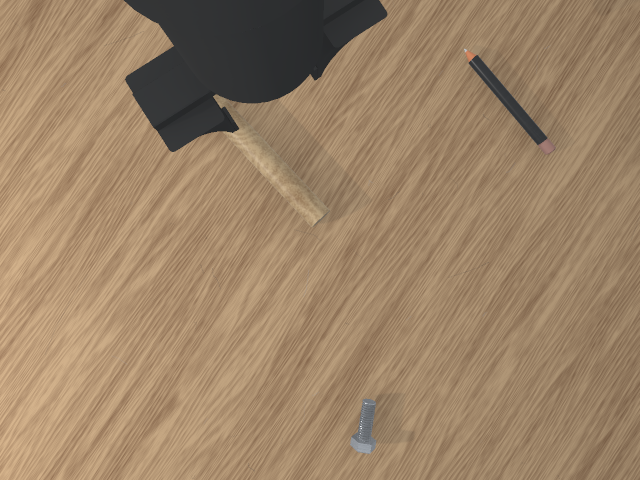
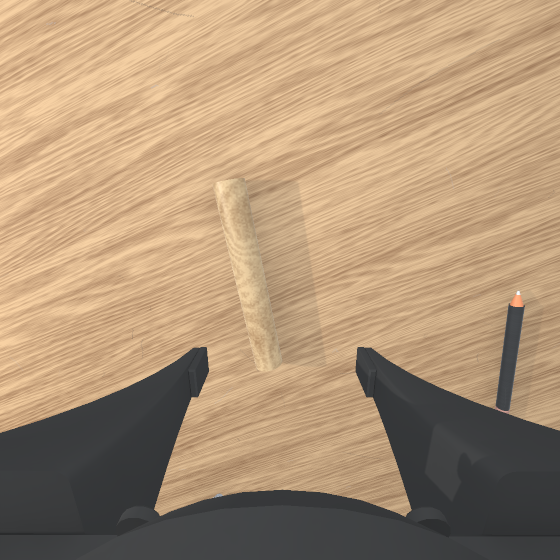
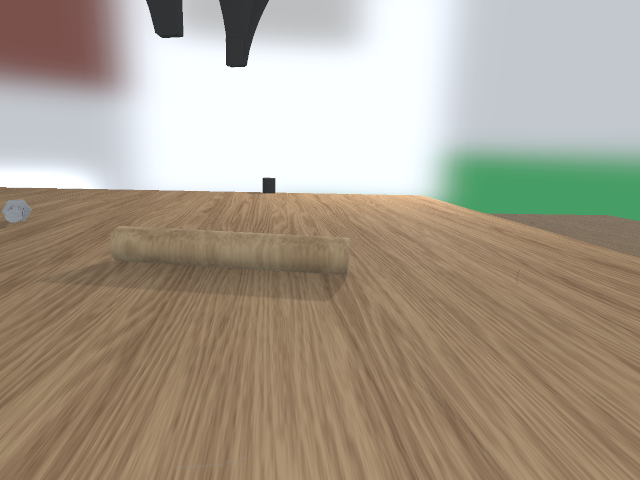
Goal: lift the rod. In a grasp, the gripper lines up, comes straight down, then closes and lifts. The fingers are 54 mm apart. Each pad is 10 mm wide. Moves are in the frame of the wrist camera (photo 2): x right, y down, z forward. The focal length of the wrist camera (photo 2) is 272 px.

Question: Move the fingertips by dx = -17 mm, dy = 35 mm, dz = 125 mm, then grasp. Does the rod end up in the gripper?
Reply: Yes
